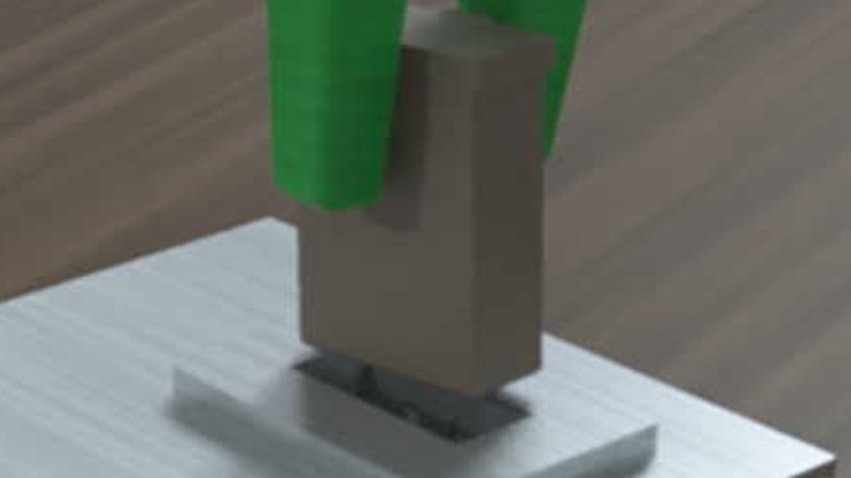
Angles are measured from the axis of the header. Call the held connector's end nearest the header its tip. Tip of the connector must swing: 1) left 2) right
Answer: 1
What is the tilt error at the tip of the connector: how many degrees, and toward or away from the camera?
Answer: 3° toward the camera
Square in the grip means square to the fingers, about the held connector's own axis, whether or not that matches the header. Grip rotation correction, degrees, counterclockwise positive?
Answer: -2°
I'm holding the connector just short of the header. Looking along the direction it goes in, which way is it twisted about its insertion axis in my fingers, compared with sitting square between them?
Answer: Counterclockwise
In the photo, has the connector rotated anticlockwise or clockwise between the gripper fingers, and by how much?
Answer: It has rotated 2° anticlockwise between the fingers.
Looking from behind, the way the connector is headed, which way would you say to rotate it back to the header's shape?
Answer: Clockwise.
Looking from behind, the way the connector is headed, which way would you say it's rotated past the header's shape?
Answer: Counterclockwise.
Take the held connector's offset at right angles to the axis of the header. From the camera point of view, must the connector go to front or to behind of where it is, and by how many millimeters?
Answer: To front, 3 mm
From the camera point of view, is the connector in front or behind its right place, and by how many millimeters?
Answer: Behind, 3 mm
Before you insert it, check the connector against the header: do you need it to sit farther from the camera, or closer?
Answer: Closer
